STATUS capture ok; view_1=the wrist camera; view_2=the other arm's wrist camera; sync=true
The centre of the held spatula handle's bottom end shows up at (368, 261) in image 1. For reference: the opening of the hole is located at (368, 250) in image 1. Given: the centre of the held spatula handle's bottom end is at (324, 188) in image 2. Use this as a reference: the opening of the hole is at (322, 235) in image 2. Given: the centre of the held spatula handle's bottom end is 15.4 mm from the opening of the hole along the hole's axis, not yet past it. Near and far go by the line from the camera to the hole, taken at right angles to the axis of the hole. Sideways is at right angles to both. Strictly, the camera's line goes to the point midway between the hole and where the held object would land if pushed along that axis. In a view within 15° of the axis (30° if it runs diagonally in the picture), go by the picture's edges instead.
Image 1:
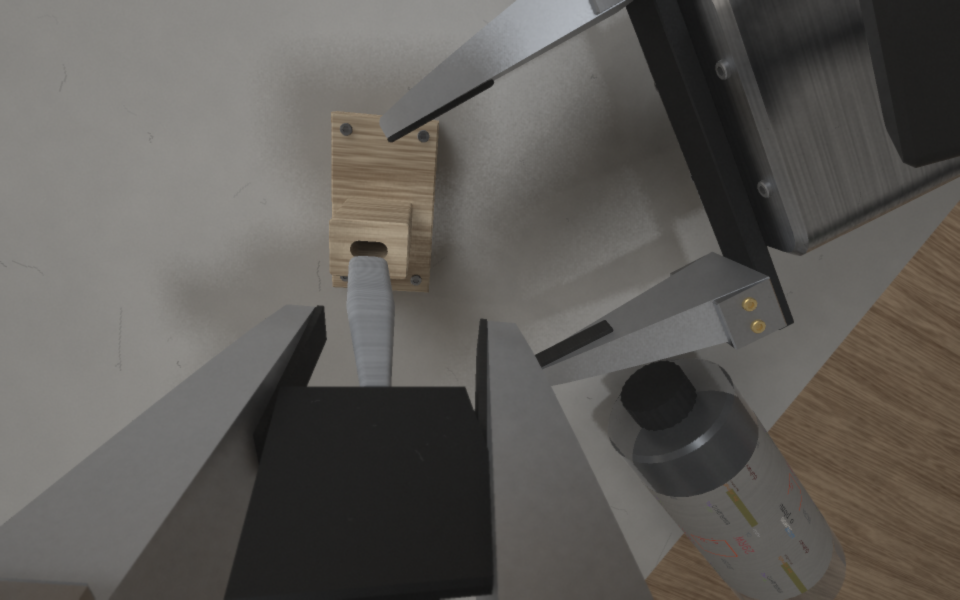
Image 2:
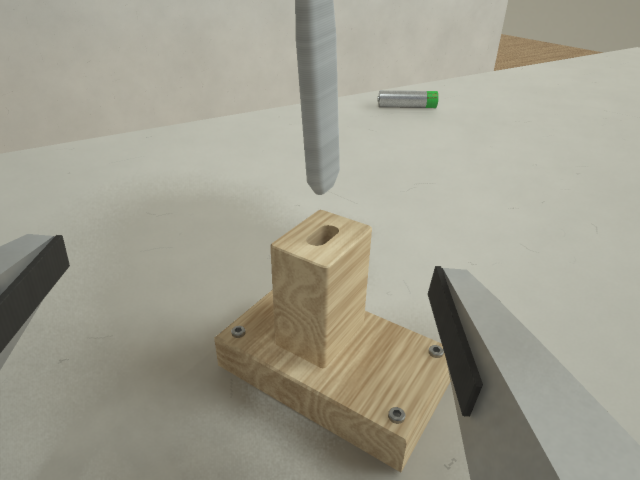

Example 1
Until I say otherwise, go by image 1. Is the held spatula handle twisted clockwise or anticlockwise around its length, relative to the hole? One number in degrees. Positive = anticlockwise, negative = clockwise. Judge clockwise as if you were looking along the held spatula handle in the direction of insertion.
-1.8
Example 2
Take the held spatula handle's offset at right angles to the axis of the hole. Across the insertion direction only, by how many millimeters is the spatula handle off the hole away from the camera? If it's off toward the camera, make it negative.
-1.4 mm
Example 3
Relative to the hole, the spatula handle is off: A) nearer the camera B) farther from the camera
A
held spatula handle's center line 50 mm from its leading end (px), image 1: (372, 329)
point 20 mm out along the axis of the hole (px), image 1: (361, 268)
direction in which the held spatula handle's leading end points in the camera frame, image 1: [-0.21, -0.36, 0.91]
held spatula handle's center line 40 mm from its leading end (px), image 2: (315, 24)
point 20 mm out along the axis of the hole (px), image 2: (324, 169)
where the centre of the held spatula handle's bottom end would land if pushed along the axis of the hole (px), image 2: (323, 238)
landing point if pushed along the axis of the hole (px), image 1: (373, 247)
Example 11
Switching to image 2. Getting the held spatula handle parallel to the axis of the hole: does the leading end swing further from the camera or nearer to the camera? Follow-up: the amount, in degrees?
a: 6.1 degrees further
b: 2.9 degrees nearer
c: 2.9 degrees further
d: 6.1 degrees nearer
d
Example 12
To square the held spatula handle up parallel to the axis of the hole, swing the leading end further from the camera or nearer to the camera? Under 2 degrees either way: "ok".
nearer
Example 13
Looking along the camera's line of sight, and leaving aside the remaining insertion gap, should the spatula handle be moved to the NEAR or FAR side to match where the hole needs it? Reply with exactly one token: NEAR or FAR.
FAR
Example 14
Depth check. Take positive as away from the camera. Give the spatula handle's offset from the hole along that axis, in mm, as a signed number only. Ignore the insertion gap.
-1.7
